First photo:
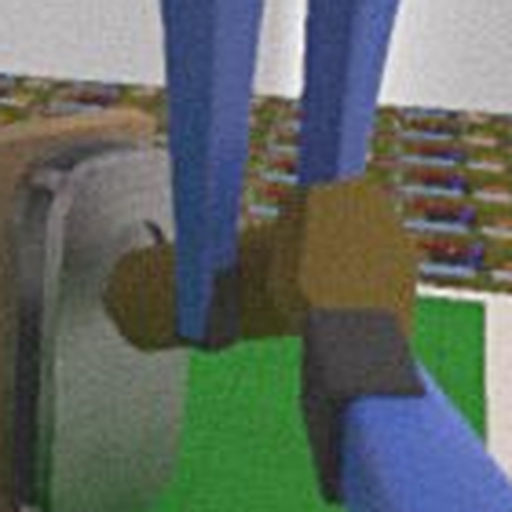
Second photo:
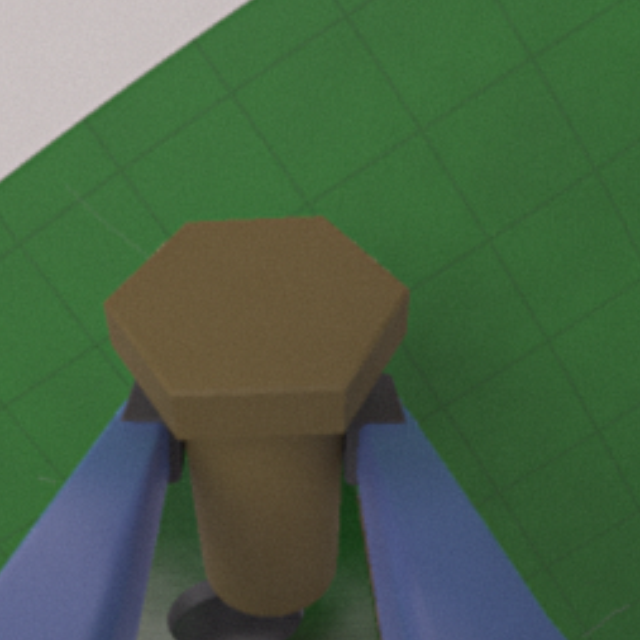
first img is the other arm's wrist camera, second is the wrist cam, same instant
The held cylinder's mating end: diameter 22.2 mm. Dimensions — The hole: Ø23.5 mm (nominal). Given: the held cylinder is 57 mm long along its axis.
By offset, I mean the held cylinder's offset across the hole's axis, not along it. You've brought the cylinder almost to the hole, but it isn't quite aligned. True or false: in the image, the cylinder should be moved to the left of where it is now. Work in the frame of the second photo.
True

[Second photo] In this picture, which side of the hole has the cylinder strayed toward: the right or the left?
It has strayed toward the right.

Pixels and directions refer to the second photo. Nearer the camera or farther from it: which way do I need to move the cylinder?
Nearer the camera.

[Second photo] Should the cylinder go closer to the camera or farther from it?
Closer

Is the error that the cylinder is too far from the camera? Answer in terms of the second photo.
Yes

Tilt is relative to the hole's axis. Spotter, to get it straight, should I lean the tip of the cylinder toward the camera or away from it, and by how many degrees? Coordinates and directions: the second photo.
Toward the camera, 21°
